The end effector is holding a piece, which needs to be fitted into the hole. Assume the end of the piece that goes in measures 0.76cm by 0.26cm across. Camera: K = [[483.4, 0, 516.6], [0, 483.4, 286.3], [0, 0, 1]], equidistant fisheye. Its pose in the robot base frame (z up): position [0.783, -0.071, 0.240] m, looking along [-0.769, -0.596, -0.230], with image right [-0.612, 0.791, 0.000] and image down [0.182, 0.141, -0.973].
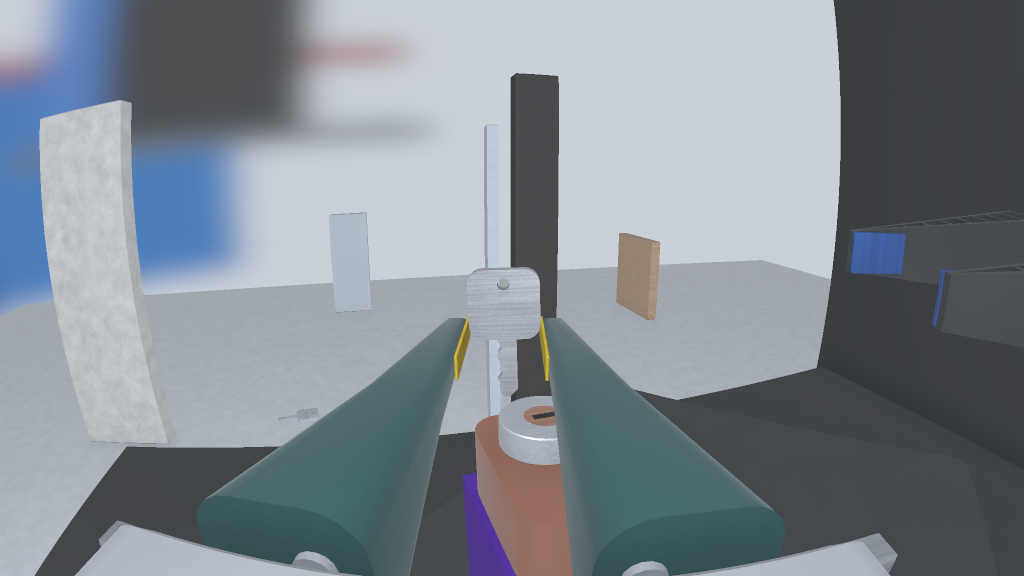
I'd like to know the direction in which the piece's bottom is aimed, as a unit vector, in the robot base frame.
[-0.02, 0.01, -1.00]
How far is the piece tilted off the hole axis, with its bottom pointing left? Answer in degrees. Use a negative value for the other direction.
-1.4
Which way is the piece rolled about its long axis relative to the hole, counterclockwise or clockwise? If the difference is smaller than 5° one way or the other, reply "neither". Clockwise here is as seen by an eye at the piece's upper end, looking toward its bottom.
Clockwise
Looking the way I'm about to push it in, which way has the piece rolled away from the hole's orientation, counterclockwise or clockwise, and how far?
Clockwise, 18.6°.
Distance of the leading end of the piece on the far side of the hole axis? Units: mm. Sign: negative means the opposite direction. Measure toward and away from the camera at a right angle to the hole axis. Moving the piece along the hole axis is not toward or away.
+14.7
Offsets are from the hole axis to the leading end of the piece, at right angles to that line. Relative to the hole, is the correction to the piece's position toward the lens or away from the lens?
Toward the lens
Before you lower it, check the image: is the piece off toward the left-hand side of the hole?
Yes
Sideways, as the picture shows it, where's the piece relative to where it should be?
Too far left
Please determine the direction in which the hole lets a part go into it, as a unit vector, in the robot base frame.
[0.00, 0.00, -1.00]
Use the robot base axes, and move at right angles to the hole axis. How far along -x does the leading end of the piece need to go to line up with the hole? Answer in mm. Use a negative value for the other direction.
-4.3
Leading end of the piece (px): (507, 394)
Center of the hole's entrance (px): (544, 415)
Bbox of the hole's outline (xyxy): [531, 411, 558, 419]
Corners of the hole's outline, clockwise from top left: (531, 415), (554, 411), (558, 415), (534, 419)
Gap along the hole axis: 0.2 mm
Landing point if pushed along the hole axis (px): (507, 395)
